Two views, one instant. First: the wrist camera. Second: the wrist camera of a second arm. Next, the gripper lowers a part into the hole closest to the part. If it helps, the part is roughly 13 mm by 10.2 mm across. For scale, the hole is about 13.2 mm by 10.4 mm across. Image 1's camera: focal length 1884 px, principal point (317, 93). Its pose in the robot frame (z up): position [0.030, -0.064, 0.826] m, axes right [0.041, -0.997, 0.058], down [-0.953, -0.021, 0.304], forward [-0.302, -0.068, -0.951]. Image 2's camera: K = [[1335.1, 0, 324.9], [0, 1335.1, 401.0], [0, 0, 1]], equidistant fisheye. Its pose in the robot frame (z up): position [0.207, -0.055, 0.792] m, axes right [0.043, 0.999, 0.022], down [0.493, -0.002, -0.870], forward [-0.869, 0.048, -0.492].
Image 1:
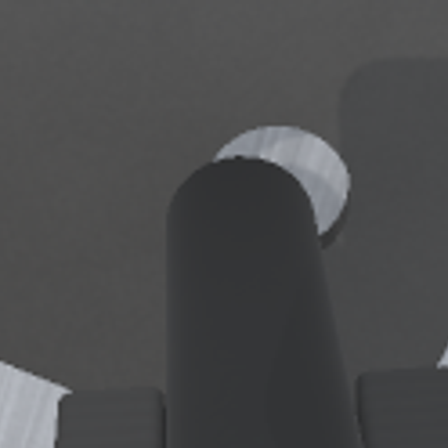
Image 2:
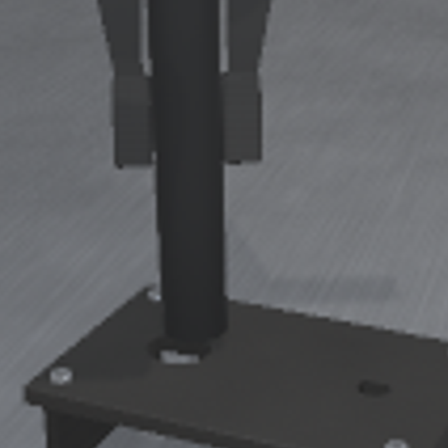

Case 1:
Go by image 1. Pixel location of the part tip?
(240, 226)
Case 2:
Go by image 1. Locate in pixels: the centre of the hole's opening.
(276, 197)
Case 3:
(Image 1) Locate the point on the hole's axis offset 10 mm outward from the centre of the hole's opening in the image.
(281, 240)
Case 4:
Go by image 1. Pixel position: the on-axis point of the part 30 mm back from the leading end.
(256, 382)
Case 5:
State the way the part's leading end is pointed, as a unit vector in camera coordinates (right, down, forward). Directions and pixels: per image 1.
[-0.08, -0.30, 0.95]
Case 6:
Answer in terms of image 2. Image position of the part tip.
(195, 327)
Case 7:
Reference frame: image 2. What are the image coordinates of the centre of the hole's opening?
(179, 347)
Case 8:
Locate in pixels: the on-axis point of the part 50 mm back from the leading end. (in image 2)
(185, 84)
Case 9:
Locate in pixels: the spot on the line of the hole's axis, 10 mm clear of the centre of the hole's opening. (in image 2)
(178, 302)
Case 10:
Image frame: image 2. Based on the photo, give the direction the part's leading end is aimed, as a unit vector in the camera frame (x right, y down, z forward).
[0.00, 0.87, 0.49]
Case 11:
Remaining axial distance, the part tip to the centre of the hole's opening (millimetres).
4 mm
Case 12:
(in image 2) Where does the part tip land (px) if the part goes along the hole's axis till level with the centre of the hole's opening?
(195, 344)
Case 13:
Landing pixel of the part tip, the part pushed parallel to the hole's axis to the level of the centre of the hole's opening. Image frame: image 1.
(240, 211)
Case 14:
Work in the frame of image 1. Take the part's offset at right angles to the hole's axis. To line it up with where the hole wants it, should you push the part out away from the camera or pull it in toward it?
Pull in
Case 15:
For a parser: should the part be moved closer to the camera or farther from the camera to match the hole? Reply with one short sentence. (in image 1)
It should be moved closer to the camera.
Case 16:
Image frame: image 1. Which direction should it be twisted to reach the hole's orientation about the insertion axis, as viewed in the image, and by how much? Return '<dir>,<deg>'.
clockwise,28.9
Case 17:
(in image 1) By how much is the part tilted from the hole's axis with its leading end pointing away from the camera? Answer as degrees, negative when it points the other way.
-0.1
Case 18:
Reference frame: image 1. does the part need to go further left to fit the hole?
no
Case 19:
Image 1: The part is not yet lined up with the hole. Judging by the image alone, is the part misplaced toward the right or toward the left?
Toward the left
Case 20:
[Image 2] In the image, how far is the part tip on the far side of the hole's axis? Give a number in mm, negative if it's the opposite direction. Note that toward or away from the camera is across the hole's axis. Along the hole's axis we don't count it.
1
